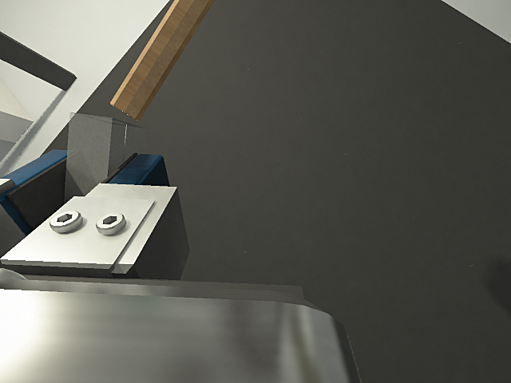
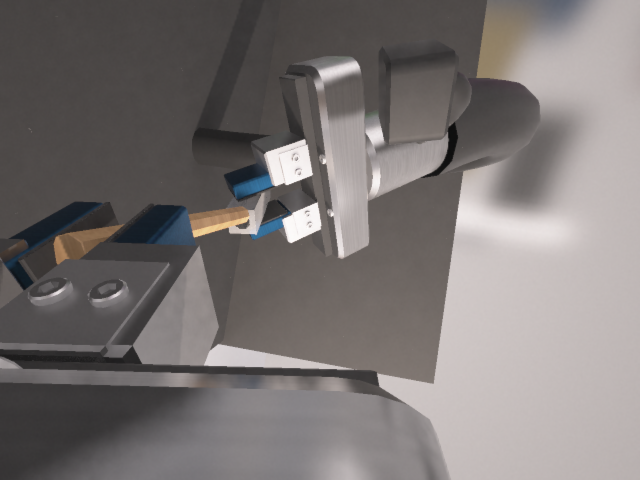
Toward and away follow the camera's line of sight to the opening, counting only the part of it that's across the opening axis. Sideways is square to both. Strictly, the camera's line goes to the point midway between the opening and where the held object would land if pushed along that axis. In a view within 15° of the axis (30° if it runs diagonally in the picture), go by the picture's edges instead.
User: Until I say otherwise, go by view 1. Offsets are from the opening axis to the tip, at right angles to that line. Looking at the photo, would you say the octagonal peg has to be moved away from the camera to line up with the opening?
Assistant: Yes
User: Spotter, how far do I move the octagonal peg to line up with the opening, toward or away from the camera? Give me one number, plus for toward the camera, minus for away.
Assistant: -4.7 mm
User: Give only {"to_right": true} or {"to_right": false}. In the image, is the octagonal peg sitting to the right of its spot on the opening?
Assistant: {"to_right": true}
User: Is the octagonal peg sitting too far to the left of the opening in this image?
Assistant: No
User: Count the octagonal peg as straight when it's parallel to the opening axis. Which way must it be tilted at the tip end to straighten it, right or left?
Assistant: right
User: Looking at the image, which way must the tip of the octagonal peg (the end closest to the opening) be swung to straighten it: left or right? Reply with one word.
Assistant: right
